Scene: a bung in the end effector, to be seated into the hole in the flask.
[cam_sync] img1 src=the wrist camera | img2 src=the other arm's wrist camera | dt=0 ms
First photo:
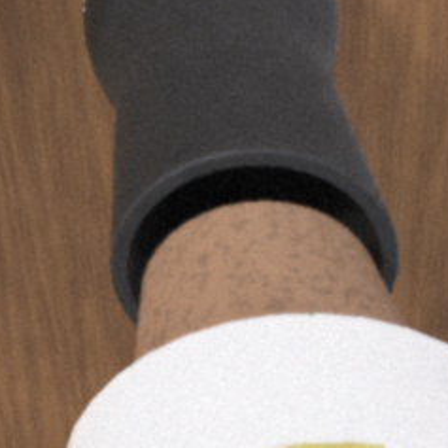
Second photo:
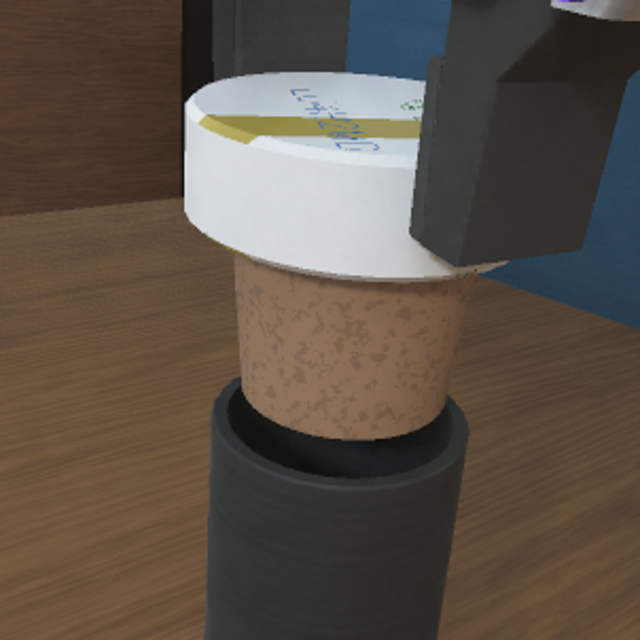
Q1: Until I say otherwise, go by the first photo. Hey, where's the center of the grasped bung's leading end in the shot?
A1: [258, 296]
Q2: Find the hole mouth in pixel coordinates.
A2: [253, 270]
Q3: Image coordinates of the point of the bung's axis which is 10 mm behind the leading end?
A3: [270, 359]
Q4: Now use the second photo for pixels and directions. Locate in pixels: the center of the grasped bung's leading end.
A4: [344, 385]
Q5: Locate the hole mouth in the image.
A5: [341, 413]
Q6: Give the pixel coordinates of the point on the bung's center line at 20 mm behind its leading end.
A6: [355, 254]
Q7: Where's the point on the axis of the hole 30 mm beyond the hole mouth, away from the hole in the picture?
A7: [359, 216]
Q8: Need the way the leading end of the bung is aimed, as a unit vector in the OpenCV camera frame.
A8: [-0.08, 0.90, 0.42]
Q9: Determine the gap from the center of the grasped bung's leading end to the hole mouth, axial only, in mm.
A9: 4.6
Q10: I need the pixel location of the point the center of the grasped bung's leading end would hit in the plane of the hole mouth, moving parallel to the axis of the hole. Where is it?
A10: [341, 413]
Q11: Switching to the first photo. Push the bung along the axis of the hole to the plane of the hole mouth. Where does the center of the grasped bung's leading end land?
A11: [253, 270]
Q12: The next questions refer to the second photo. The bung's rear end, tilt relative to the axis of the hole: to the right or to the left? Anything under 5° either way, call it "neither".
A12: neither
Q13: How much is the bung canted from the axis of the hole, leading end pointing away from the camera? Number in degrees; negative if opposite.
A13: 0
